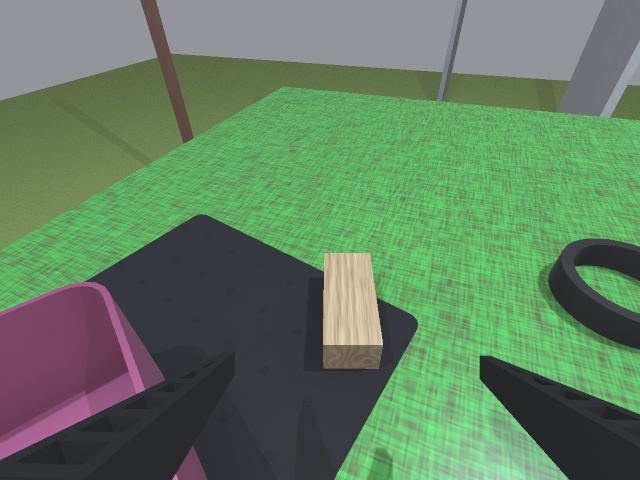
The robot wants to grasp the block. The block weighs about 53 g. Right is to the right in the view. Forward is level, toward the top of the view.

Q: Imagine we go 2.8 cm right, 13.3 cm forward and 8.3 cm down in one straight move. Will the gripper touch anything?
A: Yes
